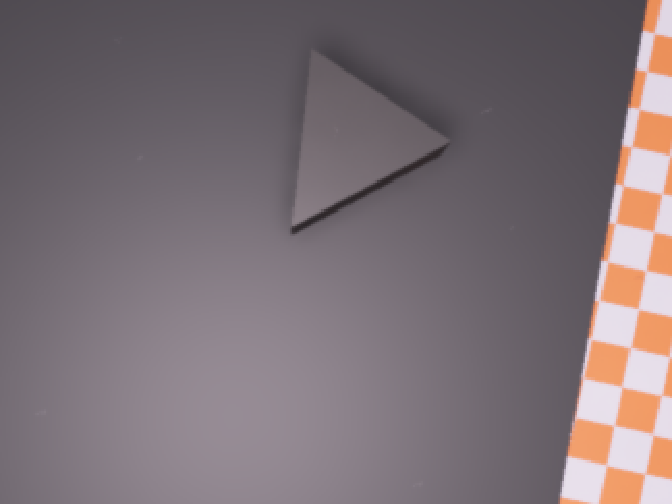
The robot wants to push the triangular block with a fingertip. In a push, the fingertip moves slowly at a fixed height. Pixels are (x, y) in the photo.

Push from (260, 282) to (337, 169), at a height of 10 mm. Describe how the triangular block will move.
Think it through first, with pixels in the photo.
In the photo, it goes mostly up.
The center of mass is at (349, 146). Projected to the push's height, it's at (348, 150).
The push's line passes through the center of mass.
Pushing up, through the center of mass, slides it with almost no turn.
Answer: It slides along with almost no turn.
